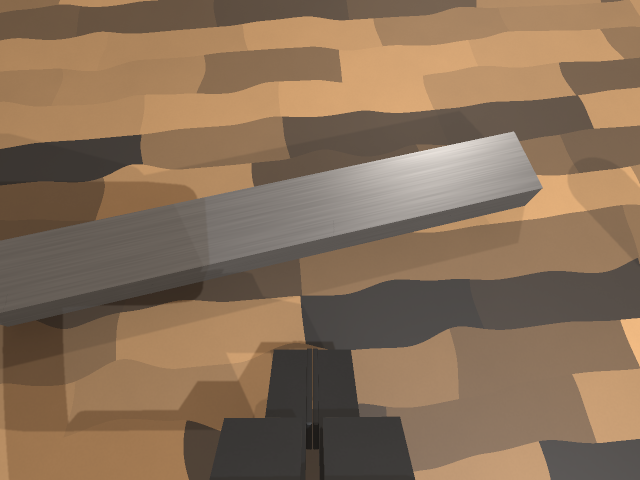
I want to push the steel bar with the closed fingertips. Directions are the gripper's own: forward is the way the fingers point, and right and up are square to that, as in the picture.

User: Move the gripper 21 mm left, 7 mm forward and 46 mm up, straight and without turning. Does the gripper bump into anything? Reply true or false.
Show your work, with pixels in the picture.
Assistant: Path of the gripper's tip: [312, 359] to [251, 237]
Height above the table: 12 mm to 40 mm
Nothing is in the way.
Answer: false
